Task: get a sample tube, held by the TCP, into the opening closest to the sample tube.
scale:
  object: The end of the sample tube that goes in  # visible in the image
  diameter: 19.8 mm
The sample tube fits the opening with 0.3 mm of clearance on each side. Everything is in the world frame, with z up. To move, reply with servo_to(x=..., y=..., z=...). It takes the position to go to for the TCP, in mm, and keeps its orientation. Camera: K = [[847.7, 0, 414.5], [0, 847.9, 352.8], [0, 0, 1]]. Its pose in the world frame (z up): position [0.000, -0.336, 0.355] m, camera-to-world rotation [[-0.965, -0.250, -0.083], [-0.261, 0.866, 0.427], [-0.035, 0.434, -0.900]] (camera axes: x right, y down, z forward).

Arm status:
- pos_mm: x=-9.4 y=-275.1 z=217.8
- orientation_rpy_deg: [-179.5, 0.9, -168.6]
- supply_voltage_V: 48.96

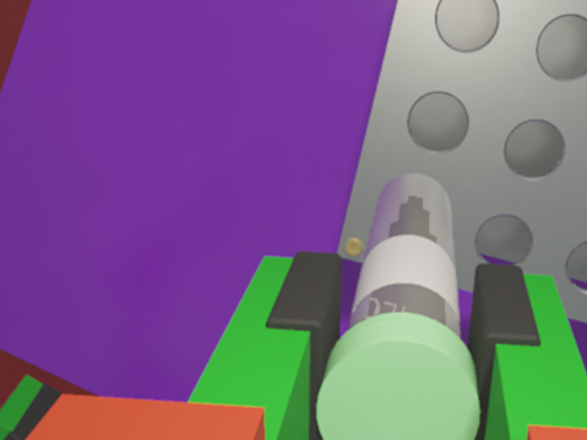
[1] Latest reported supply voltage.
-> 48.96 V

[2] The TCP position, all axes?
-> x=-9.4 y=-275.1 z=217.8

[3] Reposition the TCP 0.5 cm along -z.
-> servo_to(x=-9.4, y=-275.1, z=212.8)

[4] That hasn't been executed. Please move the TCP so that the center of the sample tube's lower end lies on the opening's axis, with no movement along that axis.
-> servo_to(x=-13.0, y=-282.8, z=217.8)
